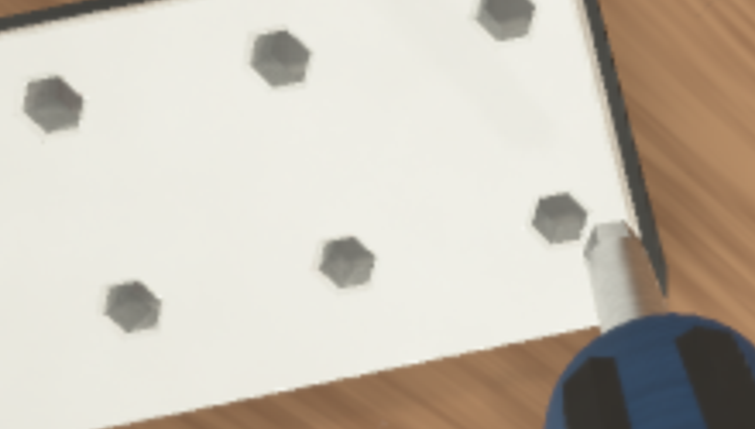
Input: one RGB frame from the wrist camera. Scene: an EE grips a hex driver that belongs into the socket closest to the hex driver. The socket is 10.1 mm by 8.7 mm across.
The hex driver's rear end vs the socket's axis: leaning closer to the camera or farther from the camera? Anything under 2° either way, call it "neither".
Closer

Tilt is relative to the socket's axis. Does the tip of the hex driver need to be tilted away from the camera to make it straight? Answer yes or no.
no

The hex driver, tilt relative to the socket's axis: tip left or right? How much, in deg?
Left, 8°

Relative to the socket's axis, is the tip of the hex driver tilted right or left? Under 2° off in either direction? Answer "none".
Left

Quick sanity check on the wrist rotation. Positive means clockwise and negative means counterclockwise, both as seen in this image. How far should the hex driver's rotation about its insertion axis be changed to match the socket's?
-6°

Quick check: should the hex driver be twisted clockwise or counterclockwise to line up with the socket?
counterclockwise

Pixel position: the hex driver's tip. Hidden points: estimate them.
[612, 245]

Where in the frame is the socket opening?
[559, 220]

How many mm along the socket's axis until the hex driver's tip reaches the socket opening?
13.1 mm

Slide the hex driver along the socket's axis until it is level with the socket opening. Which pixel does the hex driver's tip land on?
[616, 219]

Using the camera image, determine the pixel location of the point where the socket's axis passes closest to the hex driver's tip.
[550, 246]

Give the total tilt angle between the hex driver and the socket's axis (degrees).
9°
